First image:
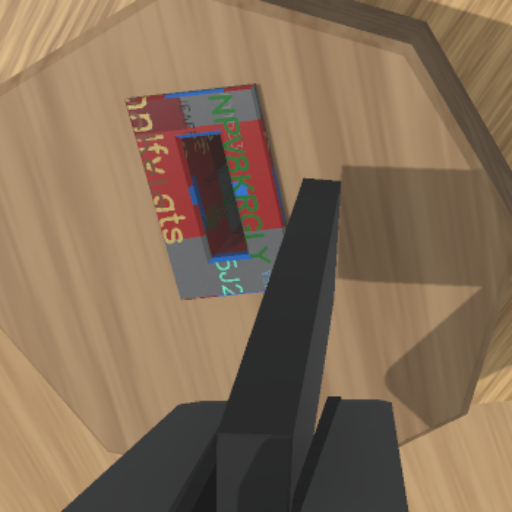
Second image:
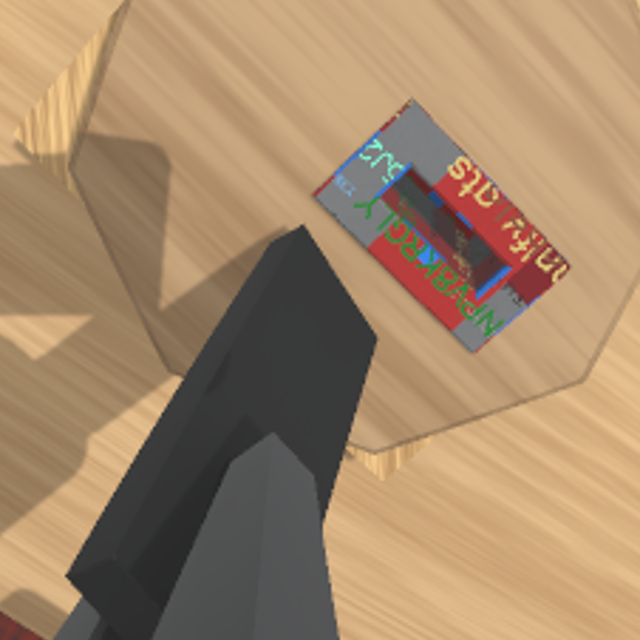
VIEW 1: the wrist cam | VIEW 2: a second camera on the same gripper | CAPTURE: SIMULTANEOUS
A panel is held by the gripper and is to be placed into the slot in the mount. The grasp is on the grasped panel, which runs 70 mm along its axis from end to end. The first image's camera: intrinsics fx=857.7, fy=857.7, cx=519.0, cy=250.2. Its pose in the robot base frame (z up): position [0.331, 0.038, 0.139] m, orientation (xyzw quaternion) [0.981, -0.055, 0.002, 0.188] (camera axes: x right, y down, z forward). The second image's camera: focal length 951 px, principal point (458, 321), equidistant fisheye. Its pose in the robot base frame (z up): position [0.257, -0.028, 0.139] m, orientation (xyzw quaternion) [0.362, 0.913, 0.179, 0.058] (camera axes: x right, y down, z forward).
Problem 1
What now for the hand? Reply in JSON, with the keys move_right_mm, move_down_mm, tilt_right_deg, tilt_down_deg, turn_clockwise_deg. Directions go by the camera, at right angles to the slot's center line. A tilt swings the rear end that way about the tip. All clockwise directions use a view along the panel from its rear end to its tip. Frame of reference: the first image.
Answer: {"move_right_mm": -17.2, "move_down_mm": -4.9, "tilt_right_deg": -7, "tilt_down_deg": 1, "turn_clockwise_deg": -14}

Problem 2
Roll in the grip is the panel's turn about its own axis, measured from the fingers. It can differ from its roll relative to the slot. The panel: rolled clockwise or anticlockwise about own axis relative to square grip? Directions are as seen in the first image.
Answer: clockwise
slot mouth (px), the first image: (214, 198)
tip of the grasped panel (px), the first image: (319, 239)
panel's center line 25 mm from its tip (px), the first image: (304, 307)
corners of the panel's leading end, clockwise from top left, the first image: (303, 177), (341, 180), (334, 298), (298, 296)
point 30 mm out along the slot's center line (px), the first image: (141, 273)
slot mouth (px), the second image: (443, 233)
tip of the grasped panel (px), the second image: (325, 290)
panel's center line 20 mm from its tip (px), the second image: (294, 358)
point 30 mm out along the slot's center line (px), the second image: (446, 308)
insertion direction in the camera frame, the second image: [-0.02, -0.37, 0.93]
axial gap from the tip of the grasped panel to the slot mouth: 5.8 mm
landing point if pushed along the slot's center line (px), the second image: (329, 276)
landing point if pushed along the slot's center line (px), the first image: (326, 227)
